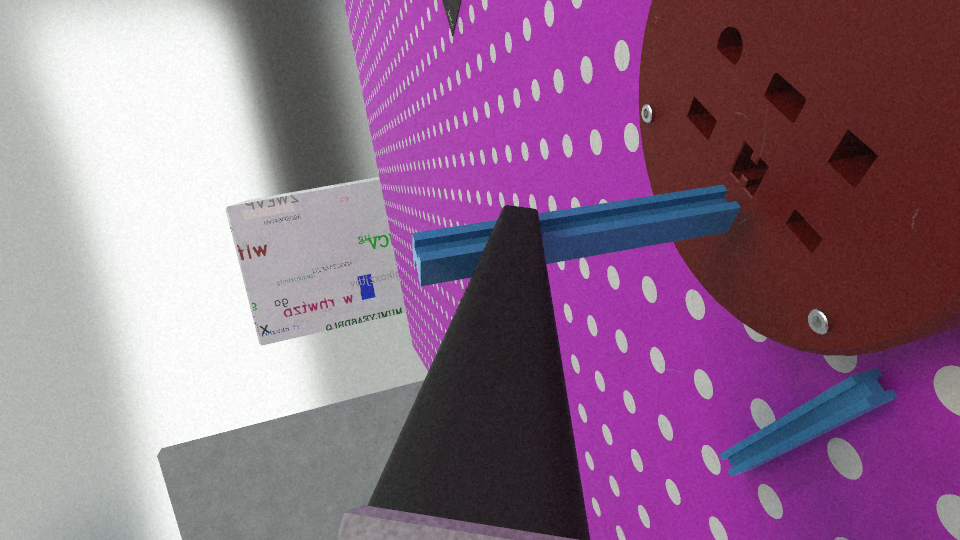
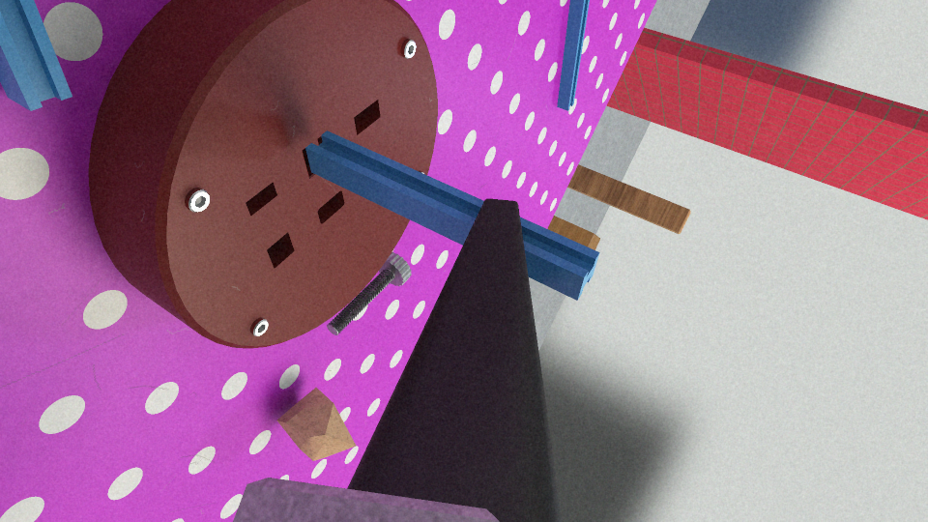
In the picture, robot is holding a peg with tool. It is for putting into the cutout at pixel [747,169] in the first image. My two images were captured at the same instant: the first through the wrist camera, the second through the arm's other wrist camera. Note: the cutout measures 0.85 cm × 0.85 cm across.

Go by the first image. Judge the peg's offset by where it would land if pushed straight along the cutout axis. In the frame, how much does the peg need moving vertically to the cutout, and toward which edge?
7.3 mm, toward the top edge

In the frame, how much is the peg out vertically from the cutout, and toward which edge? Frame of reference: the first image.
7.3 mm, toward the bottom edge

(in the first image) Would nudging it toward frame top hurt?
No

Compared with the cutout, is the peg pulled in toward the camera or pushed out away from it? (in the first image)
Pushed out

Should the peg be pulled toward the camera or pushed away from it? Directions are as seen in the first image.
pulled

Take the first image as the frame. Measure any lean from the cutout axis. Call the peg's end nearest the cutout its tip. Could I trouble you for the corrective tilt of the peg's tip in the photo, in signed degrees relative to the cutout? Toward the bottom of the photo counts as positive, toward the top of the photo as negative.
-2°

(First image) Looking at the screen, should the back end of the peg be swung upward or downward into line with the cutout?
downward
